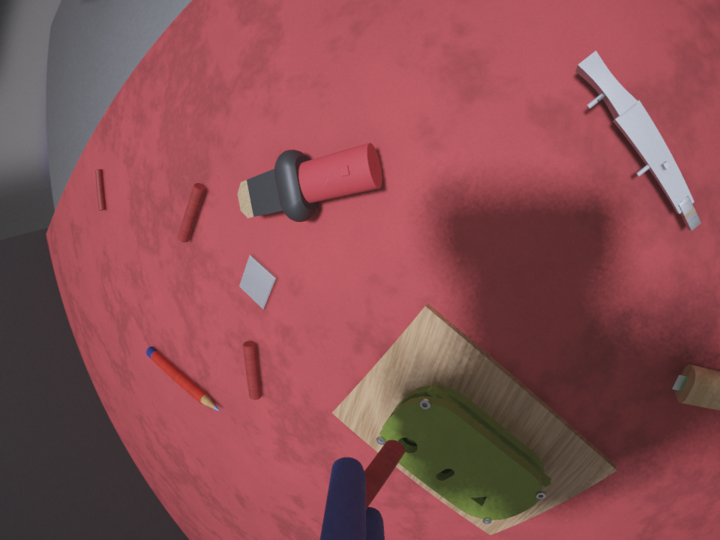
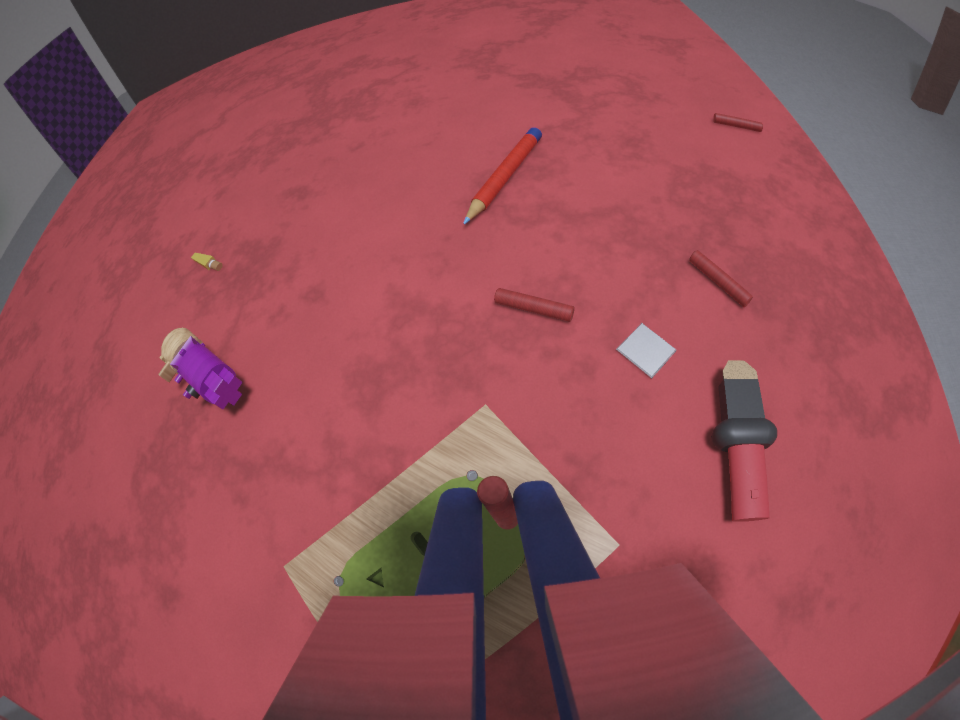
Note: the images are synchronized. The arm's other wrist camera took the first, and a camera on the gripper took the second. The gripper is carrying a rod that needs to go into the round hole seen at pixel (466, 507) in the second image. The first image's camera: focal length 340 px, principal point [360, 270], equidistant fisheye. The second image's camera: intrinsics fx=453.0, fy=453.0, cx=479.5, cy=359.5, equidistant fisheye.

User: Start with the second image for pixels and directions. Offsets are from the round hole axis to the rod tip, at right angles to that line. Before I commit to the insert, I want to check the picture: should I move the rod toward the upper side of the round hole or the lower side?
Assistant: Move it toward the upper side in the picture.
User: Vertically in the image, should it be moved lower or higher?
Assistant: Higher
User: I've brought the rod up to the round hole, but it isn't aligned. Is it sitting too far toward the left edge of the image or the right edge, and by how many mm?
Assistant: The right edge, 18 mm
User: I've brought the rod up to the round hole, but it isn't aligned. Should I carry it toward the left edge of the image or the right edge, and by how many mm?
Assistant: The left edge, 18 mm
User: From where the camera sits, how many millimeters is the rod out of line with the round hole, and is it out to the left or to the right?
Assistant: 18 mm, to the right
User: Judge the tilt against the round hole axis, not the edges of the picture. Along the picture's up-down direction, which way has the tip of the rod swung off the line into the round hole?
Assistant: Downward
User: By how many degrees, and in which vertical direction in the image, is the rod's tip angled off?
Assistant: 2° down
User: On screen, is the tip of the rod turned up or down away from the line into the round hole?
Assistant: down
